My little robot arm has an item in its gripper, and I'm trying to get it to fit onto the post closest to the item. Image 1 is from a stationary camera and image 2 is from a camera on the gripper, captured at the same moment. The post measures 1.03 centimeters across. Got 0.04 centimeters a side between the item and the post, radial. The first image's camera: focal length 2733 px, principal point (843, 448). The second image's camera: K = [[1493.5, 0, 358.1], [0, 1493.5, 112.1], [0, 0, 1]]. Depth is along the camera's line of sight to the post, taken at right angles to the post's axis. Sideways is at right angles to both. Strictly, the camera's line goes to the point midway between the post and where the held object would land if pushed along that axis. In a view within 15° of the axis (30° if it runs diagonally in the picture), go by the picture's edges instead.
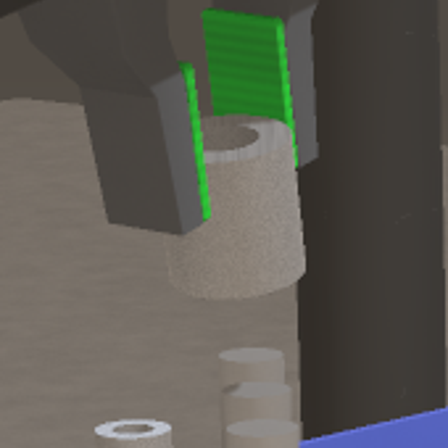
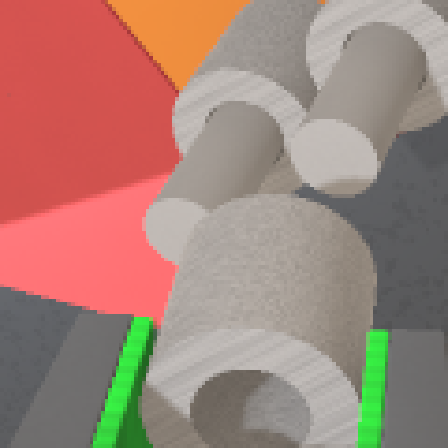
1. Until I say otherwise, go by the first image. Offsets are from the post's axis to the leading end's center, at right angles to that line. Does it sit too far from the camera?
Yes.
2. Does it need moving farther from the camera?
No.
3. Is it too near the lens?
No
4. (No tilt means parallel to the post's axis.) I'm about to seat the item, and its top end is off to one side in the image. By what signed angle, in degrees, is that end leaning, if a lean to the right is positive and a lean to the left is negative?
-4°
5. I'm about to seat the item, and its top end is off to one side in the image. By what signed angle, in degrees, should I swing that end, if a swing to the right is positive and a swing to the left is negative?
4°
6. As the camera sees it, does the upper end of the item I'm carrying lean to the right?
No
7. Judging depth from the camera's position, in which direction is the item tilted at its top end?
Toward the camera's position
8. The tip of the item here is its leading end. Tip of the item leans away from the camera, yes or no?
Yes
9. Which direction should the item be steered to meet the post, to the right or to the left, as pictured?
It should be steered to the right.
